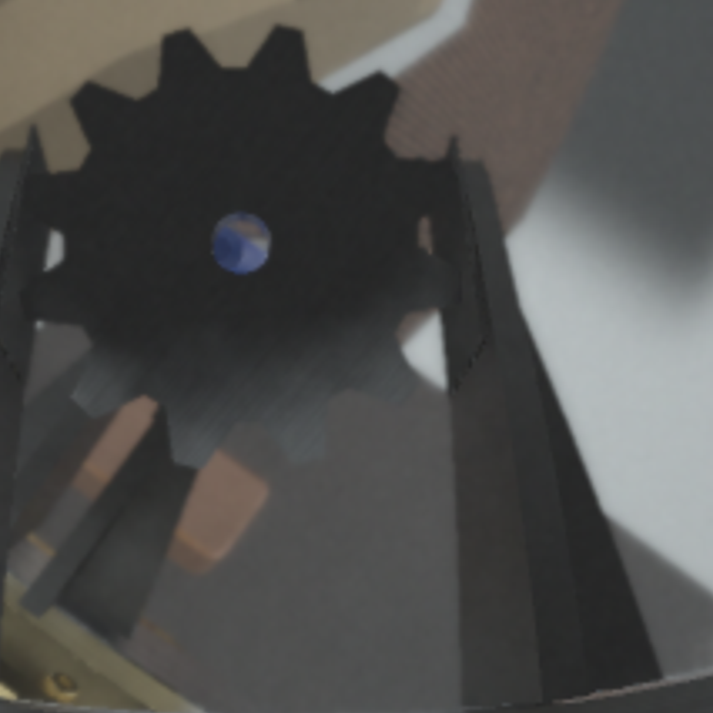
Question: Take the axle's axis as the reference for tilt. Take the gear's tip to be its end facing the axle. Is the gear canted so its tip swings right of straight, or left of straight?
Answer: Left

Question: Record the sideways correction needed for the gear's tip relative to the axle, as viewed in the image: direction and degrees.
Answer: Right, 7°

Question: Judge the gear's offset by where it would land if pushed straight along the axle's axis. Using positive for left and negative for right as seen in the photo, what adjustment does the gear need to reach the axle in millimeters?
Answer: +3.2 mm

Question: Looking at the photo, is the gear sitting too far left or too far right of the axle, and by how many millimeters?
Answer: Too far right, 3.2 mm
